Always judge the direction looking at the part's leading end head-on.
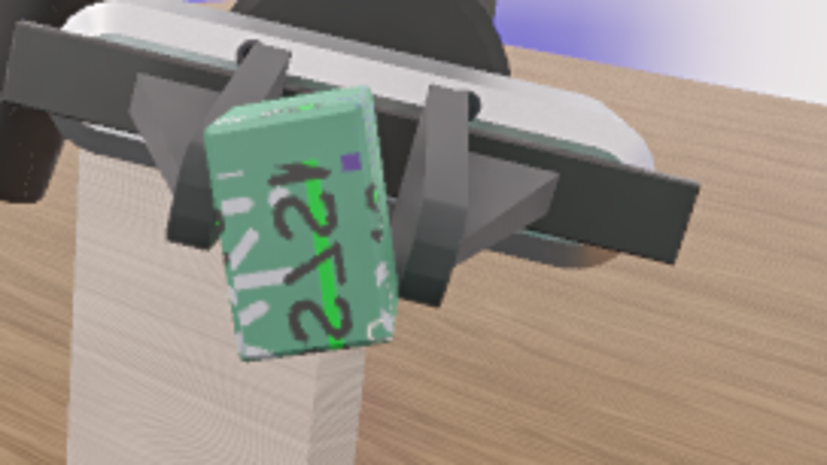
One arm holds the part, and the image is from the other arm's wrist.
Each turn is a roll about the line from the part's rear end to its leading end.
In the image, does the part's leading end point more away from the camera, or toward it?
toward
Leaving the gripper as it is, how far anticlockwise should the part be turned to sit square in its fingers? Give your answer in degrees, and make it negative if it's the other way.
-23.0
